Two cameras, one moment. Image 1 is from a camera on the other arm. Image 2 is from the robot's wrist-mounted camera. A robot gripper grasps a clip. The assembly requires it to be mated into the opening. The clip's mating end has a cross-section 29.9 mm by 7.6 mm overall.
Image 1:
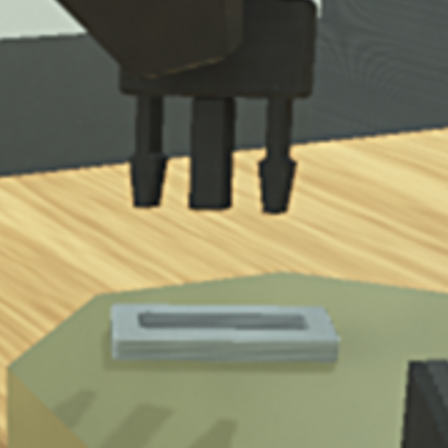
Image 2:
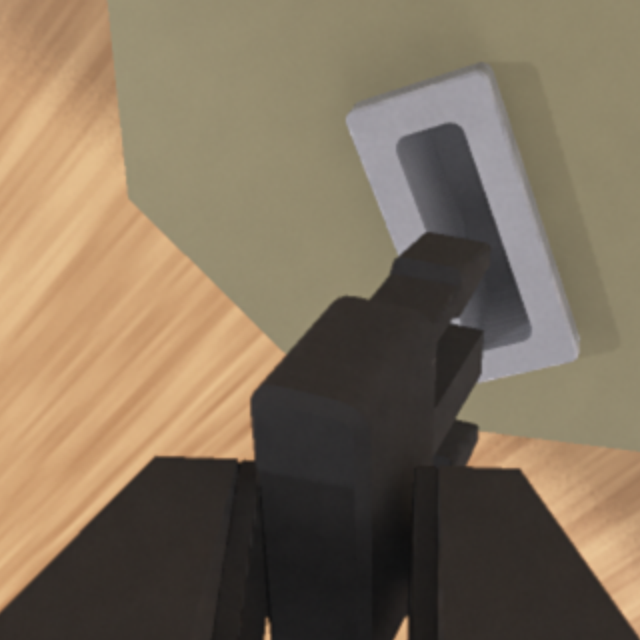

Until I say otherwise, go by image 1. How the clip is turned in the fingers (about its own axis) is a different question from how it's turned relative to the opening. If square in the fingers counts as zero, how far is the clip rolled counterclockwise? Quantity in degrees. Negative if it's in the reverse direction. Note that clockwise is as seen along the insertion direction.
1.4
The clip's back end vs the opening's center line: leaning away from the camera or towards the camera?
away
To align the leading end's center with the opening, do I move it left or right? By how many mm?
right, 3 mm
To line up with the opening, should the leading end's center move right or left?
right
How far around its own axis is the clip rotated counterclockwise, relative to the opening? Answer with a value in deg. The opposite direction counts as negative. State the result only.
-22.4
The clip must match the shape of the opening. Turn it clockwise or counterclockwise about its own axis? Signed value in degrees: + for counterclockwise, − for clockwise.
22.4
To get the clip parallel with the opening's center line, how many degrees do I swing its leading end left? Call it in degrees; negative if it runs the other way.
0.7
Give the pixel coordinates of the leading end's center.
(210, 210)
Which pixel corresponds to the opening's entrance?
(222, 321)
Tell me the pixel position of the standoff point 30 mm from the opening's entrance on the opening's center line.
(231, 160)
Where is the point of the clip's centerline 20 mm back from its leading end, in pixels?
(214, 95)
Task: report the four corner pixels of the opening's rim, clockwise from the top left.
(137, 312), (303, 313), (310, 330), (139, 328)
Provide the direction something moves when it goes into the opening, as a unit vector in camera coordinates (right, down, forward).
[-0.02, 0.91, 0.42]
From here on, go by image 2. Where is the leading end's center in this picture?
(452, 343)
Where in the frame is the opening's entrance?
(466, 243)
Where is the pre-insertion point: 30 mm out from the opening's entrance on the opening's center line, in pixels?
(429, 357)
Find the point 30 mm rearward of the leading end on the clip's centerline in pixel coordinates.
(342, 510)
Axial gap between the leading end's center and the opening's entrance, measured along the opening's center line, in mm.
21 mm
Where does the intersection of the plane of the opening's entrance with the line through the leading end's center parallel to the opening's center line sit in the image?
(474, 266)
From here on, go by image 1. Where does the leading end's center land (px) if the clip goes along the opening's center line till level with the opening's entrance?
(204, 320)
